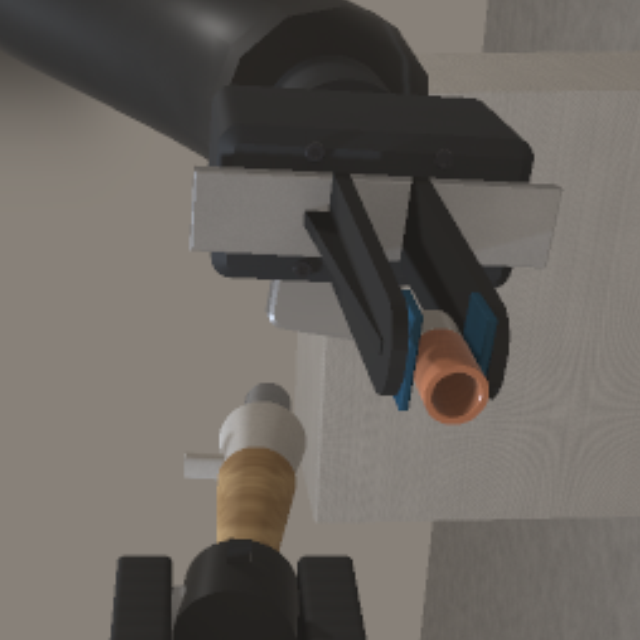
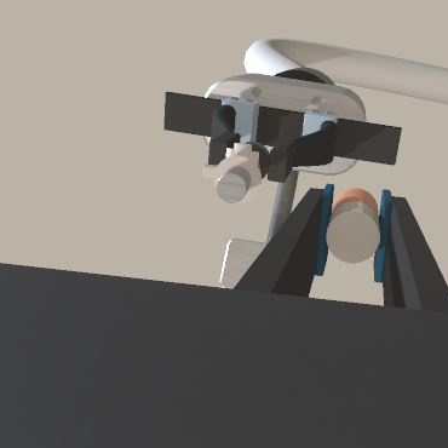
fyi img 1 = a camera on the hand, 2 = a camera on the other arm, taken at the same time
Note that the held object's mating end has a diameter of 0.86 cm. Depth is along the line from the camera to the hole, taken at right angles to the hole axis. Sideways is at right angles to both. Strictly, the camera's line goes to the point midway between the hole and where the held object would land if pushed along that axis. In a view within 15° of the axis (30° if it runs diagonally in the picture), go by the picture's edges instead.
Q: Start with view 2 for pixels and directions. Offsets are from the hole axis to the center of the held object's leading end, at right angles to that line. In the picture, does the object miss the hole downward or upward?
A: It misses upward in the picture.
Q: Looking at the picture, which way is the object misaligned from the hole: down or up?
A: Up
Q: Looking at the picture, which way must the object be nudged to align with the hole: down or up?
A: Down
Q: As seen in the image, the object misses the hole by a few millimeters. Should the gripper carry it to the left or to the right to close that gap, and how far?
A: To the right, 35 mm
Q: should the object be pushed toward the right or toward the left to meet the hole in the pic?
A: toward the right
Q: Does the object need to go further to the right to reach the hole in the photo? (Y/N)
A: Y
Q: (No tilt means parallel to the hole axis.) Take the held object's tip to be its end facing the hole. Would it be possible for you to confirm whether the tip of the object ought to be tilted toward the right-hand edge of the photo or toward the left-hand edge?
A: It ought to be tilted toward the left-hand edge.
